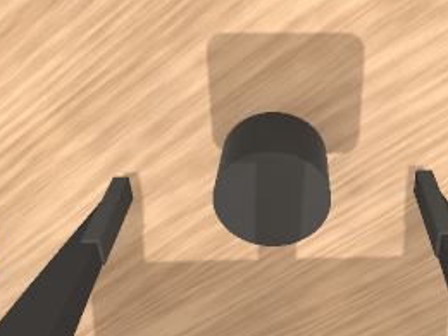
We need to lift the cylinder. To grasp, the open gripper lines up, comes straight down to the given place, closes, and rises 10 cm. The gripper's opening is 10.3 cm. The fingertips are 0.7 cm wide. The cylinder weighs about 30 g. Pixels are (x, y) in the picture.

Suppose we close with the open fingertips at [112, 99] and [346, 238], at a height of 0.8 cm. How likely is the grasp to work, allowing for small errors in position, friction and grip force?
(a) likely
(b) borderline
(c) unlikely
b
